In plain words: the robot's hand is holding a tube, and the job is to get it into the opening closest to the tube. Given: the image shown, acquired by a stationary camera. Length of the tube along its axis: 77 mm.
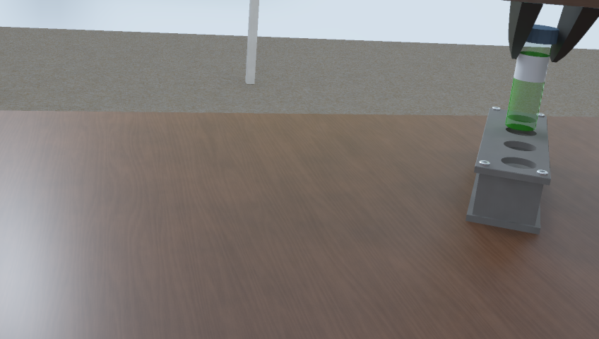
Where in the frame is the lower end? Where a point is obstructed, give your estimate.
(520, 127)
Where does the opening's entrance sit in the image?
(521, 131)
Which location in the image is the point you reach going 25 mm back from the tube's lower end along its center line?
(526, 95)
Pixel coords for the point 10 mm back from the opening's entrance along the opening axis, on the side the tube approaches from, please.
(523, 118)
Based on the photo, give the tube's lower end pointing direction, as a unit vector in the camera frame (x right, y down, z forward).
[-0.08, 0.94, 0.34]
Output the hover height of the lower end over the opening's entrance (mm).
3 mm
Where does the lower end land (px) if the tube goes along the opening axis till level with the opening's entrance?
(519, 130)
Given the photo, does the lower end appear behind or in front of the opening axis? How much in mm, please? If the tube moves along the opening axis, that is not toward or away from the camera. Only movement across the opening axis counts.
Unclear from this view: somewhere between 8 mm in front and 5 mm behind. I'd look again from closer, or from another side.
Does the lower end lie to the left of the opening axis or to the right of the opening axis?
left
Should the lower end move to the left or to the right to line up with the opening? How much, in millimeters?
right, 1 mm
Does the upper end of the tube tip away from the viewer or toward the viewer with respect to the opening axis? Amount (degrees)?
0 degrees
